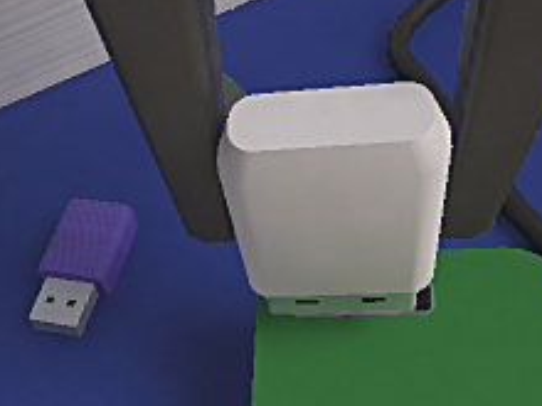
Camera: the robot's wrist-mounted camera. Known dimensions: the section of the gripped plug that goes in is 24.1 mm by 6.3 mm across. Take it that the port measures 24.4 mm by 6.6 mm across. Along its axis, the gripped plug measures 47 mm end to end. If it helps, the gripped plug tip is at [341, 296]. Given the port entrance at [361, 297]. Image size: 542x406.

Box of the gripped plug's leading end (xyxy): [269, 277, 415, 315]
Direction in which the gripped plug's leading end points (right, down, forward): [0.20, 0.34, 0.92]
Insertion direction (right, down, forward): [0.16, 0.48, 0.86]
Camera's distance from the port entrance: 15.7 cm
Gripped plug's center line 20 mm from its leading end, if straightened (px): [341, 216]
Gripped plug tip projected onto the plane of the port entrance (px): [341, 327]
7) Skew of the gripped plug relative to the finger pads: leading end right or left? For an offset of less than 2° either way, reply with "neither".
Right
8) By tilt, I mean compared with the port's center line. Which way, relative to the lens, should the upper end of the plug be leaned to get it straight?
Away from the lens
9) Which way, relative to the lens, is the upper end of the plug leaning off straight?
Toward the lens
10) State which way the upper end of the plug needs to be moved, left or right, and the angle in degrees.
Right, 2 degrees
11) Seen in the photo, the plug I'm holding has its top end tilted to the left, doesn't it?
Yes
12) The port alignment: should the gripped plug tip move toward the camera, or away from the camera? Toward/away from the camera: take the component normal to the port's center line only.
Away
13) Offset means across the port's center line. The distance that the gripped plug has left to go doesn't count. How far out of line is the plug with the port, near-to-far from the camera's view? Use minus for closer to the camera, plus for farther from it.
-6 mm
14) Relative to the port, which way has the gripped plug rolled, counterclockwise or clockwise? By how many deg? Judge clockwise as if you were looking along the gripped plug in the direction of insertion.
Clockwise, 1°
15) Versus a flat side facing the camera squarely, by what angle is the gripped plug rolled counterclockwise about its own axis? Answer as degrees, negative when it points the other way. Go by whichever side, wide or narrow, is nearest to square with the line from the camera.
-4
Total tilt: 9°
